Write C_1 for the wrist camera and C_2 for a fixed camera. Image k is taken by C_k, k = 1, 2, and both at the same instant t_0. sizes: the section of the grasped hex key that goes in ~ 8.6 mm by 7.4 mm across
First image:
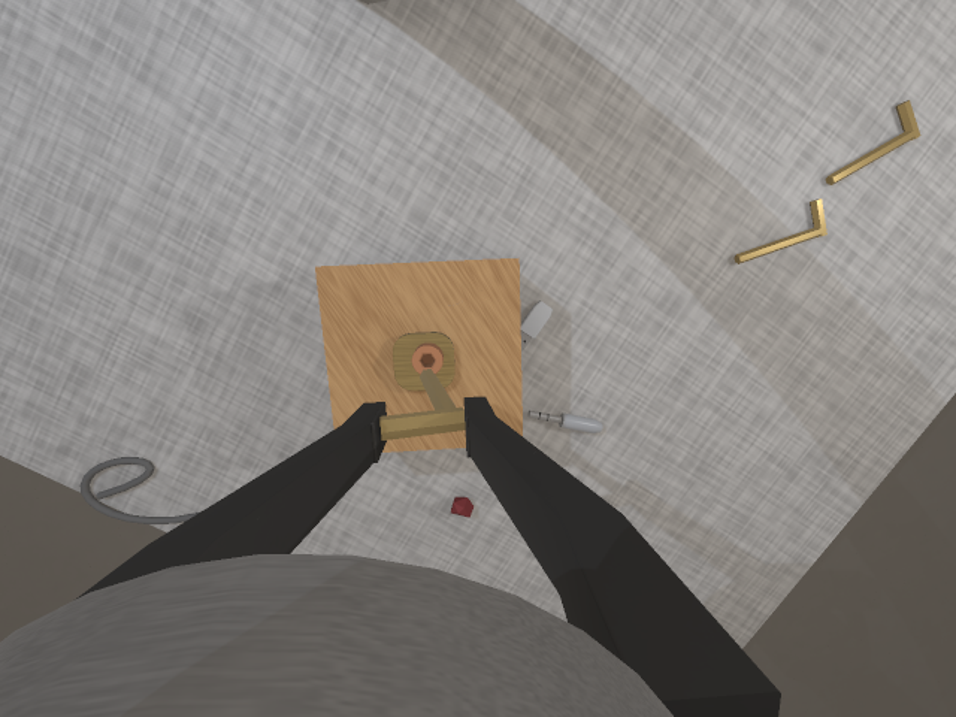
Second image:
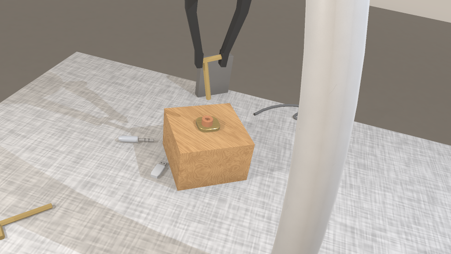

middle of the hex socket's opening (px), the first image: (427, 361)
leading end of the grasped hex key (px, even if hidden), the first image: (427, 376)
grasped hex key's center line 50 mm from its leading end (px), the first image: (442, 402)
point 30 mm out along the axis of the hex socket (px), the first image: (423, 372)
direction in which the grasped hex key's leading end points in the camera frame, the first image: [-0.24, -0.18, 0.95]
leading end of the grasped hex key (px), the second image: (208, 98)
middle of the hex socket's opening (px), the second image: (207, 118)
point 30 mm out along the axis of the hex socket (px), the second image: (209, 103)
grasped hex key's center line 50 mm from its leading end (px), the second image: (206, 72)
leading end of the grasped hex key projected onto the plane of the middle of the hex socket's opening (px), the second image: (206, 118)
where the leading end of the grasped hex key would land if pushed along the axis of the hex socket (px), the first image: (431, 359)

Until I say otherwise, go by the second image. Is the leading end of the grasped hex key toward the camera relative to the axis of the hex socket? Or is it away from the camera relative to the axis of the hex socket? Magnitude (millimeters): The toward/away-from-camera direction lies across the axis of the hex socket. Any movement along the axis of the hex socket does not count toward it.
toward, 1.6 mm

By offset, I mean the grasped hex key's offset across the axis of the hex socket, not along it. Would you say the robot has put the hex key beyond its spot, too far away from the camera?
No

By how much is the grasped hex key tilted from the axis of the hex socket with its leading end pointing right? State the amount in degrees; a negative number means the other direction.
10.1

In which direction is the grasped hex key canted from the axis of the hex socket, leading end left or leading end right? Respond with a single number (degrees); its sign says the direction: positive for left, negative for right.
-10.1

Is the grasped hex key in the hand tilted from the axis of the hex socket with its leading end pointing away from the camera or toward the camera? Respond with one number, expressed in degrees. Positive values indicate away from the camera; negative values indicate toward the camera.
4.5

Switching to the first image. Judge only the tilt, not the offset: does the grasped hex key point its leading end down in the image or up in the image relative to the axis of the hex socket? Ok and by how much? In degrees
down, 1.0 degrees

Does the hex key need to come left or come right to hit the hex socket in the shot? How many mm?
Left, 2.8 mm
